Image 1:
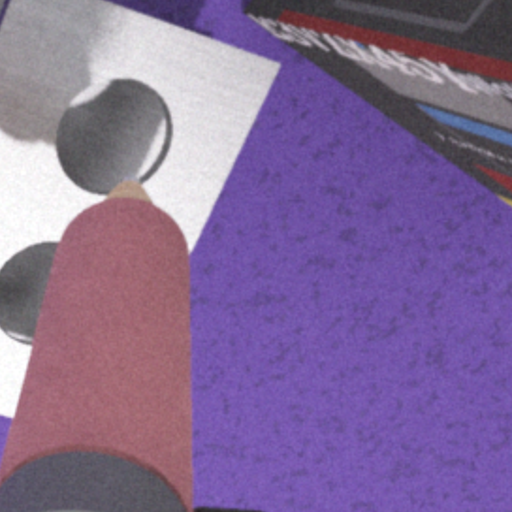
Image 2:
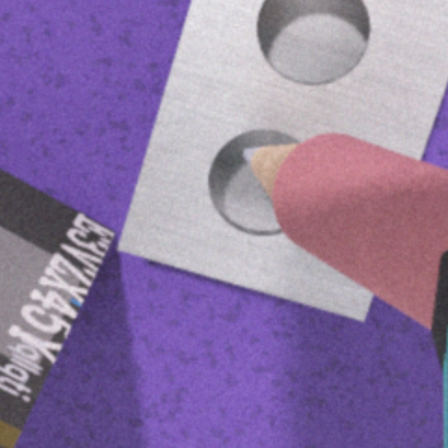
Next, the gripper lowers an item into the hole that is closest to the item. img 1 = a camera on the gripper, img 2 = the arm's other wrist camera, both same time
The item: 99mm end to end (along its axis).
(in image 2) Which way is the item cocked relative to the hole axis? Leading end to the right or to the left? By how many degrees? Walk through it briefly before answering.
Leading end at (247, 153)
50 mm back along its center line: (396, 225)
If it were straight, that would be at (230, 270)
The difference has a component of 160.1 px to the right
At about 9.16 px/mm, that's 160.1 / 9.16 = 17.5 mm
Its back end leans asin(17.5 / 50) = 20° that way, so its leading end points to the left
Final answer: 20° left
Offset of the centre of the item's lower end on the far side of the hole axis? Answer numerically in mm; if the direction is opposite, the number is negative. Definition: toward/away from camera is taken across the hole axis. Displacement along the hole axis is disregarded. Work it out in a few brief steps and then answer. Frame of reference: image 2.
Image 2: leading end at (247, 153), hole at (263, 183)
Image 1: leading end at (131, 179), hole at (114, 138)
Let g be the gap along the axis, d the offset away from image 2's camera, and s the offset to the right in image 2
s ≈ -2.9 mm
In image 2 it looks -4.2 mm out along the axis: 0.28 g + 0.96 d + 0.03 s = -4.2
In image 1 it looks 5.3 mm out along the axis: 0.39 g - 0.36 d - 0.84 s = 5.3
Solving: g = 2.7 mm, d = -5.1 mm
Final answer: -5.1
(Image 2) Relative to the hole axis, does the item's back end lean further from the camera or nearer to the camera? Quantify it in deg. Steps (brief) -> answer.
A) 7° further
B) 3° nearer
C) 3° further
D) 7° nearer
Leading end at (247, 153)
50 mm back along its center line: (396, 225)
If it were straight, that would be at (230, 270)
The difference has a component of 51.8 px nearer to the camera
At about 8.75 px/mm, that's 51.8 / 8.75 = 5.9 mm
Its back end leans asin(5.9 / 50) = 7° that way, so its leading end points further from the camera
Final answer: D
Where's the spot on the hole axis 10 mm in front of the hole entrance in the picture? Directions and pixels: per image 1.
(139, 153)
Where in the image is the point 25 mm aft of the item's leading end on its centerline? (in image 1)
(123, 240)
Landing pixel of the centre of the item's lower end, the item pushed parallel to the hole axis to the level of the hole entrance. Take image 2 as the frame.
(248, 149)
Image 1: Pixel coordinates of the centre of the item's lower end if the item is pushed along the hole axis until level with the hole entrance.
(125, 174)
